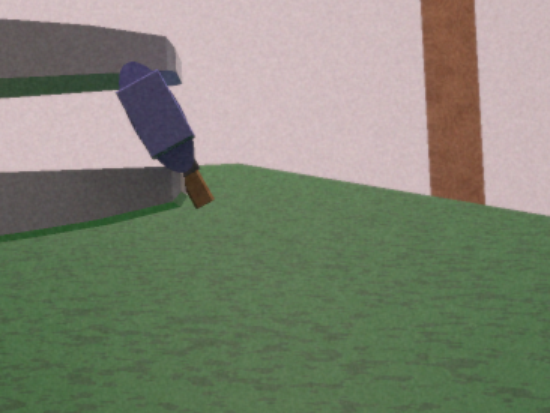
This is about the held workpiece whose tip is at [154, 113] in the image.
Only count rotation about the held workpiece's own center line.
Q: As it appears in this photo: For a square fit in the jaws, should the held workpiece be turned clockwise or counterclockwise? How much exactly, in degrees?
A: clockwise, 26.5°
